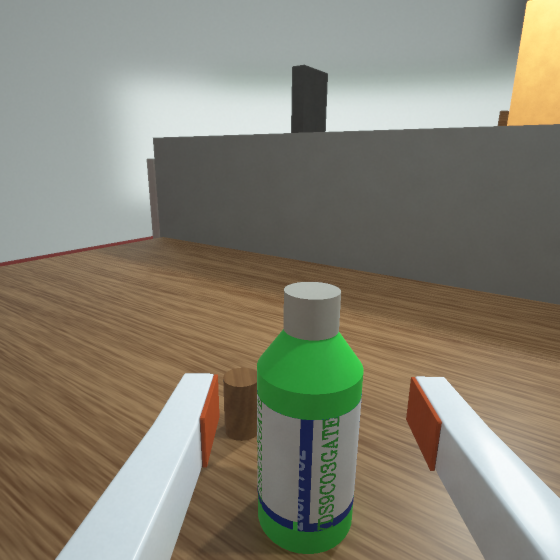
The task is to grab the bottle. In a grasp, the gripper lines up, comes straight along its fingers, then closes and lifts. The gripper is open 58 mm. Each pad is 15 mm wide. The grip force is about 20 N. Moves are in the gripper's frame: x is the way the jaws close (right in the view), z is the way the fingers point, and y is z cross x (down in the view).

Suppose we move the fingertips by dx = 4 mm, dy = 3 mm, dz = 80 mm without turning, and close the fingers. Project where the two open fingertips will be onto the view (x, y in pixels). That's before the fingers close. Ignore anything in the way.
[251, 310] and [367, 311]

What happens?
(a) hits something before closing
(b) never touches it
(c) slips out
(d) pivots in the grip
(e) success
e
